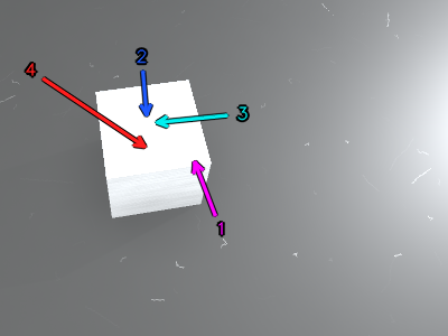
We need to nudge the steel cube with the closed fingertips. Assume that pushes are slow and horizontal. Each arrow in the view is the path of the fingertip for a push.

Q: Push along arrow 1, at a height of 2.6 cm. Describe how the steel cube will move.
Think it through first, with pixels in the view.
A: The push goes from [215, 214] to [194, 162].
In the view, it goes mostly up.
The center of mass is at [149, 149].
The push's line passes right of the center of mass.
Pushing up, right of the center of mass, turns it counterclockwise.
Answer: It slides, and turns counterclockwise by about 25° (seen from above).
